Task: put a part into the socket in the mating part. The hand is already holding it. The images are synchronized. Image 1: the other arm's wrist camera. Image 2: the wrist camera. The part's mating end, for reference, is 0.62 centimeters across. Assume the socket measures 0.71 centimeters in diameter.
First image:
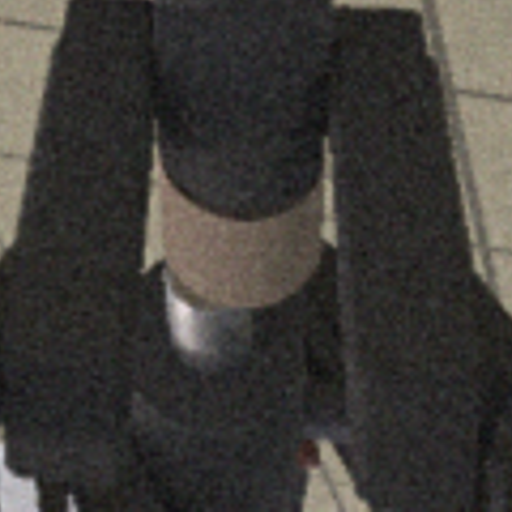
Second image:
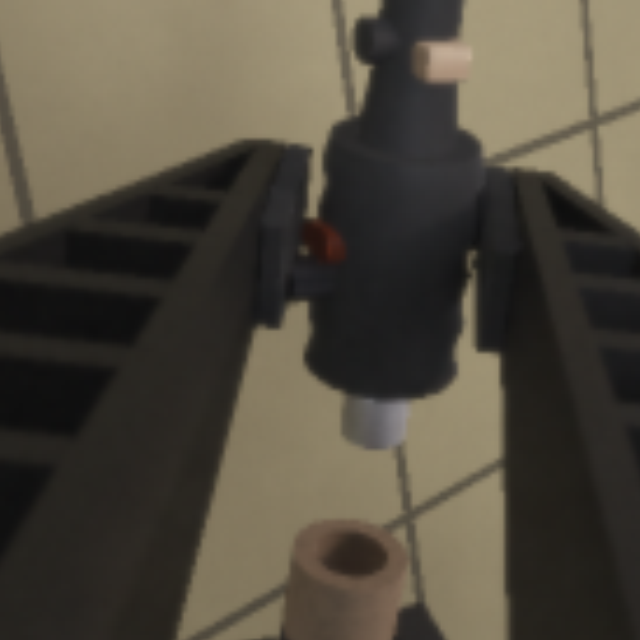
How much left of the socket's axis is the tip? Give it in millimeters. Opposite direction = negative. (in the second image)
0
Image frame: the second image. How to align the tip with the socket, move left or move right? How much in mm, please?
0 mm
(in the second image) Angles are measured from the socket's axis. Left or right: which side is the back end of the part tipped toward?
Left
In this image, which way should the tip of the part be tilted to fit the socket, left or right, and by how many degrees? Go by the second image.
Left, 3 degrees
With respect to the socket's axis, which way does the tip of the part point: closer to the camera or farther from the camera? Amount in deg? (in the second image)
0°
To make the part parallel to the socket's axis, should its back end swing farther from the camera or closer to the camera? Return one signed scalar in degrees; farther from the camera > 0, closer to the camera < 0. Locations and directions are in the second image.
0
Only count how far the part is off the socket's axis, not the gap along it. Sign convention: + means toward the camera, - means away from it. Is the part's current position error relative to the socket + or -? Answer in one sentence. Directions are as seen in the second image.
The error is -.
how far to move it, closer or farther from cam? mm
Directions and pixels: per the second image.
closer, 5 mm
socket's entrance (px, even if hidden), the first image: (241, 229)
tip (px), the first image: (206, 272)
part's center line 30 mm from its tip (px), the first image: (223, 486)
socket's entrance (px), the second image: (350, 553)
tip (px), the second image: (372, 432)
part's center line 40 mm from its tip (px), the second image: (420, 19)
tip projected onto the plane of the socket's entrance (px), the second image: (356, 525)
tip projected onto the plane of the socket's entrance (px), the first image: (205, 177)
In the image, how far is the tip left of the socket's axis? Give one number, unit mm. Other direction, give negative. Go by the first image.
2
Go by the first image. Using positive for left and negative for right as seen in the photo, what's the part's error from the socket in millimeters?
+2 mm
